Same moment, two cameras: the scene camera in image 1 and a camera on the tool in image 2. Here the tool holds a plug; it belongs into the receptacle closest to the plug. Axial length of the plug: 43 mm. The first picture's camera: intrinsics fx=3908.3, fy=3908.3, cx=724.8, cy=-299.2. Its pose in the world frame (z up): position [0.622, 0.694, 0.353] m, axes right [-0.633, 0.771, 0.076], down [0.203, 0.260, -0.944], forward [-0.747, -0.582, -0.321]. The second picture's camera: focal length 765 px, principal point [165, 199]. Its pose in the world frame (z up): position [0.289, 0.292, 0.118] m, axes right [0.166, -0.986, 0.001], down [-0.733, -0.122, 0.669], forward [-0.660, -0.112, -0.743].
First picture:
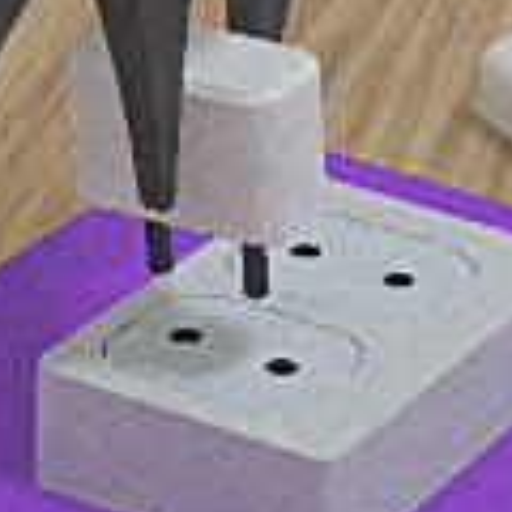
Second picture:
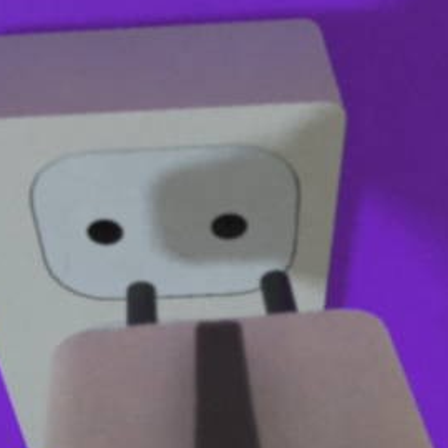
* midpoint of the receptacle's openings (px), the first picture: [233, 351]
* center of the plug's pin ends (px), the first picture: [209, 282]
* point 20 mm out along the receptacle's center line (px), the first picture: [238, 243]
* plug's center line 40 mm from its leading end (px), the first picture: [193, 69]
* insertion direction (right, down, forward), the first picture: [-0.08, 0.94, 0.32]
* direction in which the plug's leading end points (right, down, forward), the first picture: [0.01, 0.93, 0.38]
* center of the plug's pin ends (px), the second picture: [207, 284]
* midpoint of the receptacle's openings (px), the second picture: [166, 229]
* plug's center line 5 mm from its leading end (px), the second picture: [210, 309]
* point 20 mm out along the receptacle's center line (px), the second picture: [167, 334]
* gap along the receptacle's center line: 10.9 mm
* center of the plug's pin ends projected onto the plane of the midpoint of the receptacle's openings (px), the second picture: [204, 230]
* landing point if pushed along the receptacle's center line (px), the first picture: [206, 340]
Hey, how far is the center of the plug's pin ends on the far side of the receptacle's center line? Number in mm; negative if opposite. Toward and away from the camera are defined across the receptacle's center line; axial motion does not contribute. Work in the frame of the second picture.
0.4
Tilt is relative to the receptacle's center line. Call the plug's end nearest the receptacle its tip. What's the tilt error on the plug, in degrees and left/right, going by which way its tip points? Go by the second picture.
3° left
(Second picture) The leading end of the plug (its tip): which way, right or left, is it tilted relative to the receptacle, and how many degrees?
Left, 3°
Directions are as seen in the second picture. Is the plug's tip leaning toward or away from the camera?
It's leaning away from the camera.
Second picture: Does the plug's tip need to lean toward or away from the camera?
It needs to lean toward the camera.
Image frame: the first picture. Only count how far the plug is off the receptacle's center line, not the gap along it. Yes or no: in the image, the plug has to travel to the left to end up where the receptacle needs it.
No
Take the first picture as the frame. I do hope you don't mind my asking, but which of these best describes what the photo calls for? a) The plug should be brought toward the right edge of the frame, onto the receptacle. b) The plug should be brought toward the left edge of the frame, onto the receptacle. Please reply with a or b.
a
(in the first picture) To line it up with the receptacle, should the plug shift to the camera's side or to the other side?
the camera's side
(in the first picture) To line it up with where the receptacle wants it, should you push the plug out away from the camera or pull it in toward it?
Pull in
